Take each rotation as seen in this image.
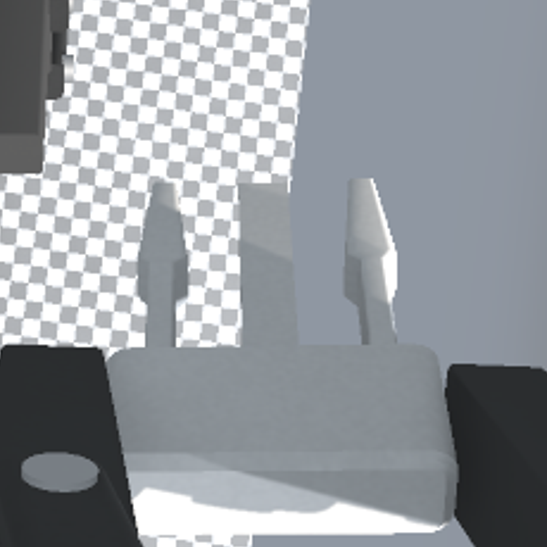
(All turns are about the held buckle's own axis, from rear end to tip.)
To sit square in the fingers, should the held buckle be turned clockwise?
Yes
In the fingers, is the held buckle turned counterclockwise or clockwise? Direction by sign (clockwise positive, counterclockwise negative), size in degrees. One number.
-8.8
